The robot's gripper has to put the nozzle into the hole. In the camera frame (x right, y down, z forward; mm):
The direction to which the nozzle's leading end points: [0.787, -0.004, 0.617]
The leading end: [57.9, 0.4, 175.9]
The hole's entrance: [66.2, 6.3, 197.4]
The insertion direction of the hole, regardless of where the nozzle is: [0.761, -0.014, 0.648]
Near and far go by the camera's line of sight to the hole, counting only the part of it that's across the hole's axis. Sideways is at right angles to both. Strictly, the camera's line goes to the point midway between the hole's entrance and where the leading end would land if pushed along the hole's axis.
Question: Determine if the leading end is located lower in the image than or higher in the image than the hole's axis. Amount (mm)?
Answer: Higher, 6 mm
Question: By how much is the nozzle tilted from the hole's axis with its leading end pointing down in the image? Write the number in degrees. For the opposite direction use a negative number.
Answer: 1
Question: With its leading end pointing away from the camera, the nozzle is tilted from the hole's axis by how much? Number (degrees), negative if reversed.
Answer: -2
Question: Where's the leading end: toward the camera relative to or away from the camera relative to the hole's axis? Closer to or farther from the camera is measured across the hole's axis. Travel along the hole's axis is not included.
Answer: Toward
